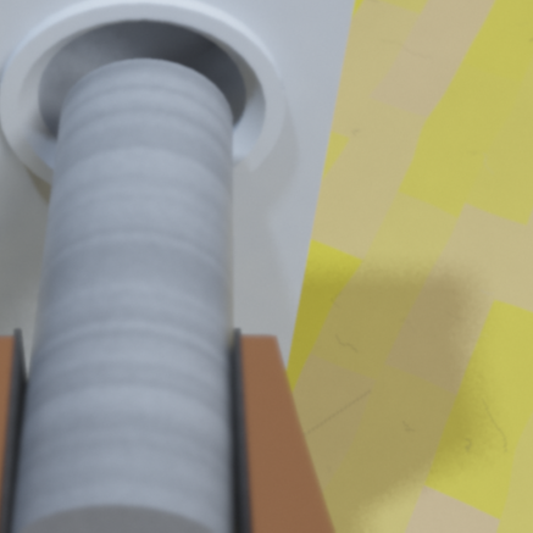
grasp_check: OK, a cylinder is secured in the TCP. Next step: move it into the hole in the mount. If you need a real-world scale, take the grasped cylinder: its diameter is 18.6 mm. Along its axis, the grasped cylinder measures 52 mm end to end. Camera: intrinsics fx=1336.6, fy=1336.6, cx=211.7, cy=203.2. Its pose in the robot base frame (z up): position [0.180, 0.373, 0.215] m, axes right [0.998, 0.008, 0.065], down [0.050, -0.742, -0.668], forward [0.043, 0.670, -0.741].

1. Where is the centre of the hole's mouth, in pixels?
[142, 113]
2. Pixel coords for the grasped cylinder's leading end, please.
[146, 124]
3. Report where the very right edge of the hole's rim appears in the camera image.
[247, 114]
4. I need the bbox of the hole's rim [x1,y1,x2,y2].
[37, 34, 247, 184]
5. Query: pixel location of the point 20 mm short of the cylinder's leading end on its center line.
[138, 265]
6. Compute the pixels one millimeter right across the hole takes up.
9.2
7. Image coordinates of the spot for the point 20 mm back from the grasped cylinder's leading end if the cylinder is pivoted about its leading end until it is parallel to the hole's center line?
[146, 267]
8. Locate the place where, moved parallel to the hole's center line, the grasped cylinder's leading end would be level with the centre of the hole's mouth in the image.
[146, 113]
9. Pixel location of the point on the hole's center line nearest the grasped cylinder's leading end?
[142, 125]
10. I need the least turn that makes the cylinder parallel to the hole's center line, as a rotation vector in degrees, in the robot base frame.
[1, 0, 2]
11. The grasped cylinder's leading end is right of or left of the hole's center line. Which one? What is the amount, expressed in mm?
0 mm
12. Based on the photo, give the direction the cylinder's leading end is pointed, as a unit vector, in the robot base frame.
[0.00, 1.00, -0.02]
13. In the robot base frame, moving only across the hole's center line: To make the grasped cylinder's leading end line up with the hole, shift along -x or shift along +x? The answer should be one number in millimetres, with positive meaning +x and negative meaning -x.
0
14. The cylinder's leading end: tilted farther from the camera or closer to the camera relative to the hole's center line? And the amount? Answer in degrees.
1° farther
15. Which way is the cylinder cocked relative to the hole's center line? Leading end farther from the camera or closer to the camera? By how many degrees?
1° farther
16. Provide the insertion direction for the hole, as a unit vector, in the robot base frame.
[-0.04, 1.00, 0.00]
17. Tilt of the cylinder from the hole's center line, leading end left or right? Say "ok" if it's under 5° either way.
ok
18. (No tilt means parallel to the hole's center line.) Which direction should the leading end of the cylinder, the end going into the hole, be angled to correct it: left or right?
left
